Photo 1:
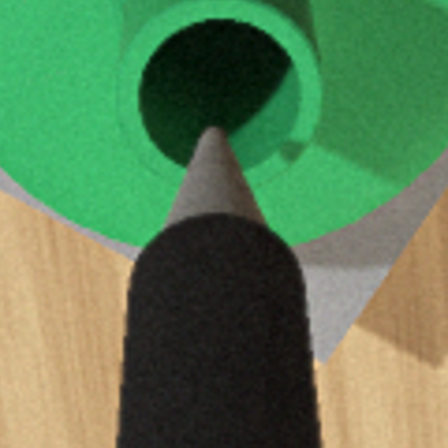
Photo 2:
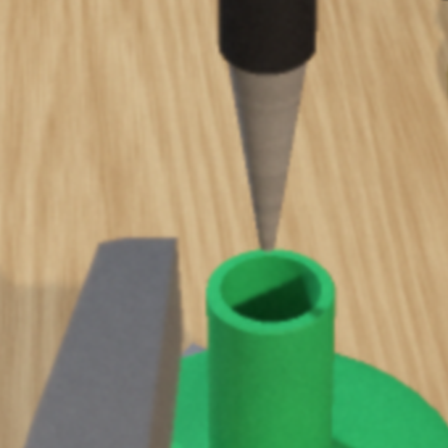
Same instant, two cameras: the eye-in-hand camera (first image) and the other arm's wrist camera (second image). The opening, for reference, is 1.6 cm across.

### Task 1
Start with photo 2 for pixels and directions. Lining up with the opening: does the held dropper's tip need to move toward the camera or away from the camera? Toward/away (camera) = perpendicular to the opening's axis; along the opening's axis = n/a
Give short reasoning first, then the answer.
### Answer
Photo 2: tip at [267, 246], opening at [270, 288]
Photo 1: tip at [213, 139], opening at [219, 98]
Let g be the gap along the axis, d the offset away from photo 2's camera, and s the offset to the right in photo 2
s ≈ -0.6 mm
In photo 2 it looks 6.3 mm out along the axis: 0.76 g + 0.65 d = 6.3
In photo 1 it looks 3.8 mm out along the axis: 0.32 g - 0.95 d + 0.04 s = 3.8
Solving: g = 9.1 mm, d = -1.0 mm
Answer: Away

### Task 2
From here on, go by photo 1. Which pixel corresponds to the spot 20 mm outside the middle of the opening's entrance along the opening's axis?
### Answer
[221, 169]

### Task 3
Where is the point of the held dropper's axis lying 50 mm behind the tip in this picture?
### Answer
[217, 368]

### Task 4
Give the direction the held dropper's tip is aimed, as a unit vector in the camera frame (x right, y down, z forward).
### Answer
[0.06, -0.47, 0.88]

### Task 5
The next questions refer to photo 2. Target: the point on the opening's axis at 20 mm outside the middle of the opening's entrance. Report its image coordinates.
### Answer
[271, 186]

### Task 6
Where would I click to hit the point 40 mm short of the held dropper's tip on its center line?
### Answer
[267, 26]

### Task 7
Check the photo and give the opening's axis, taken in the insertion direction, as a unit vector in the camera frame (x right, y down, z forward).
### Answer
[0.01, 0.85, 0.52]

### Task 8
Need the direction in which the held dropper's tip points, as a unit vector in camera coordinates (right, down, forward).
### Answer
[0.02, 0.85, 0.52]

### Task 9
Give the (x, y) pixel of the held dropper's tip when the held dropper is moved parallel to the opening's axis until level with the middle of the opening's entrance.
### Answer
[266, 292]

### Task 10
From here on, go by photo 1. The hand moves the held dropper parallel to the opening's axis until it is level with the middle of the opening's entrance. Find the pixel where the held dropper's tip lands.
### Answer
[213, 108]

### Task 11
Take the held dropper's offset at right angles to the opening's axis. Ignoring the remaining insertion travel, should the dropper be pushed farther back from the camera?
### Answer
No.

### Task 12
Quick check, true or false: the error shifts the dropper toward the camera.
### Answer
False
